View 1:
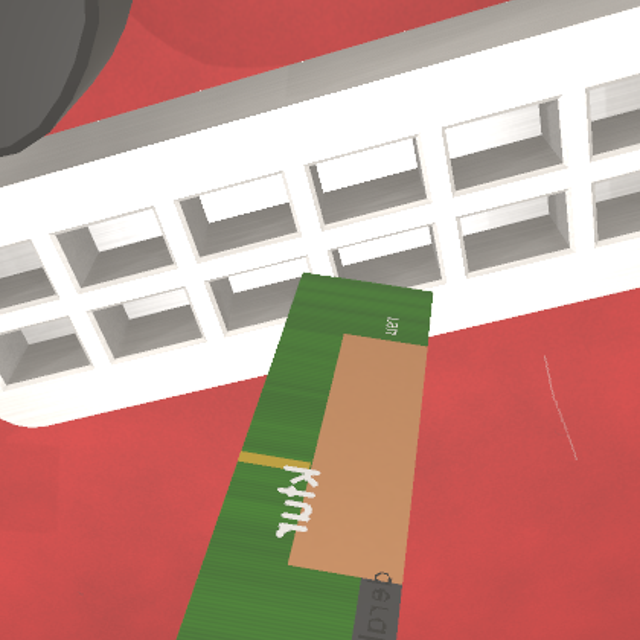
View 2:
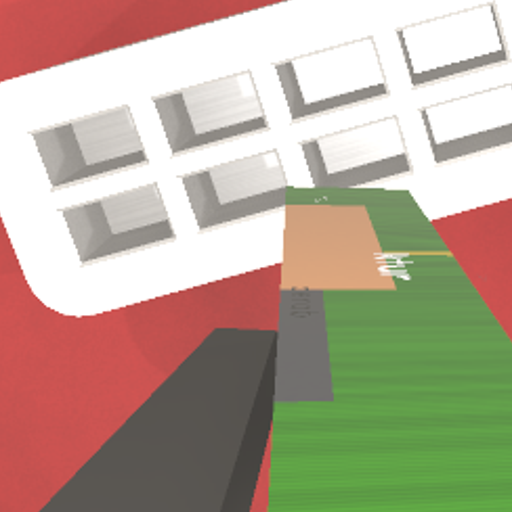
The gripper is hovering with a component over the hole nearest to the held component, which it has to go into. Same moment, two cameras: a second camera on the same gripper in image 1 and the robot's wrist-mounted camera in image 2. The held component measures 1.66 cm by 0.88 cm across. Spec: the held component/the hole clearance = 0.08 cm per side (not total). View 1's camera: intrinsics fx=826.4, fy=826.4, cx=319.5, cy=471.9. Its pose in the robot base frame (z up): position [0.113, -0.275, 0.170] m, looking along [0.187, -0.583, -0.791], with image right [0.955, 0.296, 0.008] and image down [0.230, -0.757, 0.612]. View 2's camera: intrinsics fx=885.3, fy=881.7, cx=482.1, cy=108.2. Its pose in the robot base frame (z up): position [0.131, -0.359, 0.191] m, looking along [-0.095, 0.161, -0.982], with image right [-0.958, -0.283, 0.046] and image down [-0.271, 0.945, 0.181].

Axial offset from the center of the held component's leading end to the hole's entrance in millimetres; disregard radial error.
43.1 mm
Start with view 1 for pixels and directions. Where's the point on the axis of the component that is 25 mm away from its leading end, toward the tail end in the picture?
[337, 433]
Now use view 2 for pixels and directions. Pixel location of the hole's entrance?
[355, 158]
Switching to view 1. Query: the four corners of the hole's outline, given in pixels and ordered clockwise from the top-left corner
[308, 167], [416, 138], [427, 200], [324, 226]
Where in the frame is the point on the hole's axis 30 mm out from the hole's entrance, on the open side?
[380, 256]
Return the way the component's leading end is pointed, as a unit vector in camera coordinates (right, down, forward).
[0.15, -0.67, 0.73]
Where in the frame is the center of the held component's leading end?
[364, 311]
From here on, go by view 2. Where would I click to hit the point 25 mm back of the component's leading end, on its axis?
[359, 267]
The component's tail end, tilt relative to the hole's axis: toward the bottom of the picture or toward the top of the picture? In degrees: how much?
4.8° up
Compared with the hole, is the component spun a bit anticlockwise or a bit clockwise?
clockwise
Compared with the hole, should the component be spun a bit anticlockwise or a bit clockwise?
anticlockwise
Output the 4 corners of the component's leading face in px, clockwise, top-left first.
[286, 186], [407, 188], [404, 250], [283, 249]
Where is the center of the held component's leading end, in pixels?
[346, 218]
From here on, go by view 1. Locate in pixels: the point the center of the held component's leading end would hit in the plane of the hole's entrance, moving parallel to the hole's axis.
[351, 195]
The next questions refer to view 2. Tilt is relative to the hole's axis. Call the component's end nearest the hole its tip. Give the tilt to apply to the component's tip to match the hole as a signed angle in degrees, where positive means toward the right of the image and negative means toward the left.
+9.2°
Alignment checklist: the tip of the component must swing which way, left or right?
right
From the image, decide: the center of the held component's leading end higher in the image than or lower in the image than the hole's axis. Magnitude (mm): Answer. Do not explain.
1.9 mm higher
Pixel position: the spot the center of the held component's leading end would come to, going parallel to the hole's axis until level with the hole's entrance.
[370, 148]
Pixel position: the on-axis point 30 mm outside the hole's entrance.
[336, 205]
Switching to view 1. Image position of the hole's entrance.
[369, 184]
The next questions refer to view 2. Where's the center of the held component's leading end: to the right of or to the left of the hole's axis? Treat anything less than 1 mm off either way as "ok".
Right
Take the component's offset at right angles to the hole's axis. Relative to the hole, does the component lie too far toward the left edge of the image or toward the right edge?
It lies too far toward the right edge.
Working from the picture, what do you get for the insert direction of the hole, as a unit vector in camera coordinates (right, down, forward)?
[-0.05, -0.18, 0.98]
